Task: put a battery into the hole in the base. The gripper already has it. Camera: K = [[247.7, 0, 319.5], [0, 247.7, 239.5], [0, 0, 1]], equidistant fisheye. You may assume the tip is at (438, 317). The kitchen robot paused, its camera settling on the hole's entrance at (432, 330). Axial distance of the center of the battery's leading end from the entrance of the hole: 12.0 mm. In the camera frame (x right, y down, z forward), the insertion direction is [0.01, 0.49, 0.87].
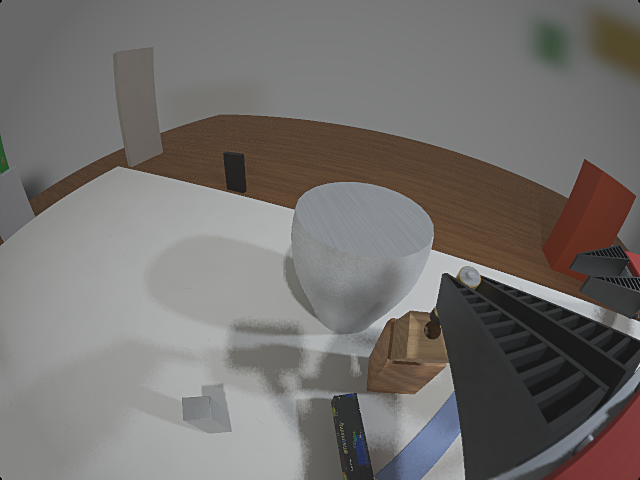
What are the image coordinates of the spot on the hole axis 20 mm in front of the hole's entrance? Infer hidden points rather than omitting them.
(447, 323)
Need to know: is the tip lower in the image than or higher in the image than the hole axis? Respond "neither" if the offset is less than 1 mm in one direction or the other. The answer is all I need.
higher
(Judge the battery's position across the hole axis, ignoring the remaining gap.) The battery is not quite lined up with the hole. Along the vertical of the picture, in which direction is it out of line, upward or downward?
Upward
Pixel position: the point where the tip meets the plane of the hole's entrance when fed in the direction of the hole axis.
(429, 321)
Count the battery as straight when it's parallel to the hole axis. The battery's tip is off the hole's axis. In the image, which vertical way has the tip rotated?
Down
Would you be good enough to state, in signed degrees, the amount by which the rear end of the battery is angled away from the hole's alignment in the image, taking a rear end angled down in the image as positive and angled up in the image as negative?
-11°
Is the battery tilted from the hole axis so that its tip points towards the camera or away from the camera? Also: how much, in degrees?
away, 1°
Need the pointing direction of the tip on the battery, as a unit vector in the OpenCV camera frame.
[0.08, 0.64, 0.77]
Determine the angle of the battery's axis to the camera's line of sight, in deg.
30°
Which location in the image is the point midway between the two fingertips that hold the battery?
(454, 289)
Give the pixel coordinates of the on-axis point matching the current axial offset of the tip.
(441, 326)
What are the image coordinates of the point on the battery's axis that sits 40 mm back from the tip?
(466, 280)
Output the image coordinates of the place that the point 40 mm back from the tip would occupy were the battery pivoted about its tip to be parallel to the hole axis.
(476, 296)
